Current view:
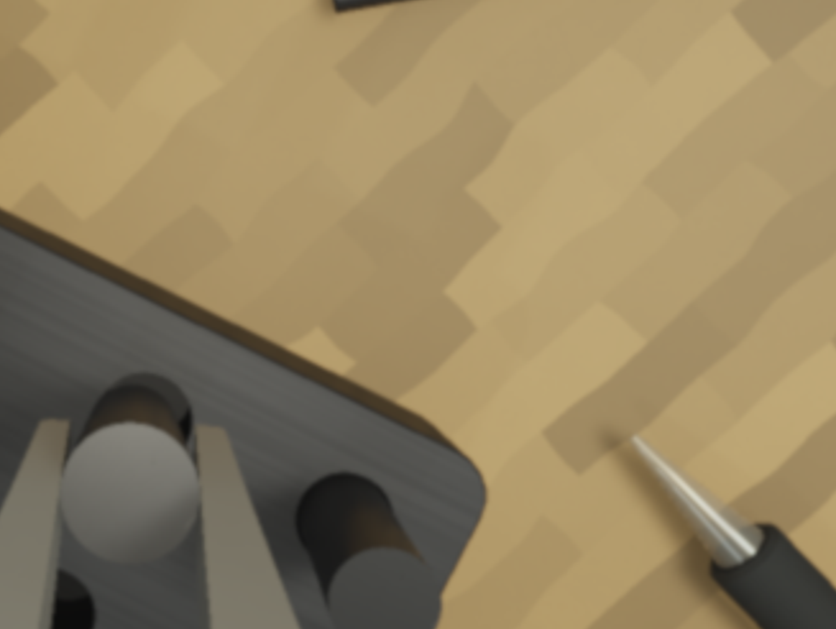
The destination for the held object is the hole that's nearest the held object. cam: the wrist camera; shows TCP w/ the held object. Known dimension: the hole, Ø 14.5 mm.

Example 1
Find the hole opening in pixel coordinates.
(144,420)

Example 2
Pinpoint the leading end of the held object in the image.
(132,429)

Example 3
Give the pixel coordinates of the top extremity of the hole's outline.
(144,372)

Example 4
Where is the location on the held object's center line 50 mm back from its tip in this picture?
(130,468)

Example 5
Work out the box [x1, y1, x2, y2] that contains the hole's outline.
[96, 372, 192, 468]

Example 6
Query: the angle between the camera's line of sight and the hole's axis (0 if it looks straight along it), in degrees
10°

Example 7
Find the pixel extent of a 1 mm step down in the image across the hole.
6.7

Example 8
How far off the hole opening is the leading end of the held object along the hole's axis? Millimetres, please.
Can't tell exactly when looking along the axis: roughly 0 to 9 mm. A look from the side would help.

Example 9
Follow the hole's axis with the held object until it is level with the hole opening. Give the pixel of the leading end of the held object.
(132,428)

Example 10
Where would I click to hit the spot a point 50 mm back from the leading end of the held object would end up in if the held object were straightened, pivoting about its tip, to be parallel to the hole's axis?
(113,508)

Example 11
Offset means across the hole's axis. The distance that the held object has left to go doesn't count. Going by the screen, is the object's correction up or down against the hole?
The correction is up on the screen.

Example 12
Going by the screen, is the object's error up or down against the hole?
The error is down on the screen.

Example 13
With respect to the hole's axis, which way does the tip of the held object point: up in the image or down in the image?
down

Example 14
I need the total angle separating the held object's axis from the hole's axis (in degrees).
6°
